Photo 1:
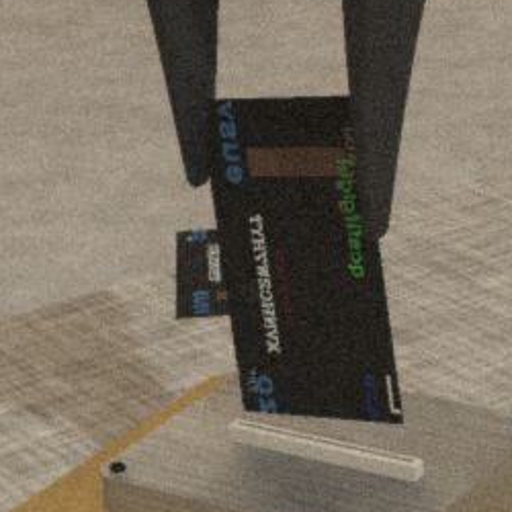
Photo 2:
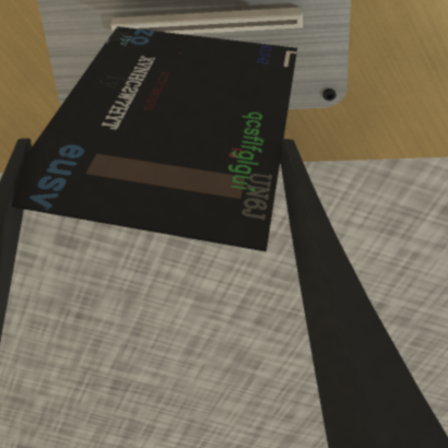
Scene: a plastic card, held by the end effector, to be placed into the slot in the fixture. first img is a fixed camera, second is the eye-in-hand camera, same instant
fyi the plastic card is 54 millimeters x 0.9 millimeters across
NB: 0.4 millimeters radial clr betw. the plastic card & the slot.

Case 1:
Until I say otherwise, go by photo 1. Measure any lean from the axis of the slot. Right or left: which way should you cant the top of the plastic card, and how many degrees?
Right, 4 degrees

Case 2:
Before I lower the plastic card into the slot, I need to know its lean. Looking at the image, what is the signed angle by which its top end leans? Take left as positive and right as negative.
4°

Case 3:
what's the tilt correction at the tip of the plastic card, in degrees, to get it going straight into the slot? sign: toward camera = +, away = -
-10°

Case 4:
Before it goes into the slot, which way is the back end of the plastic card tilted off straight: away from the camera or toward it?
The back end is tilted 10° away from the camera.
